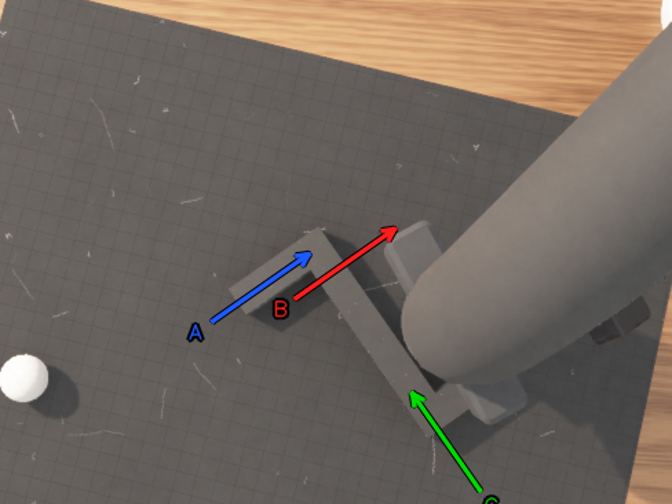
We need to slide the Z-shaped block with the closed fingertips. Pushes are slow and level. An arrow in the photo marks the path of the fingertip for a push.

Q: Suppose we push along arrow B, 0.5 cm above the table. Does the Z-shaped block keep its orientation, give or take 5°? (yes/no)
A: no
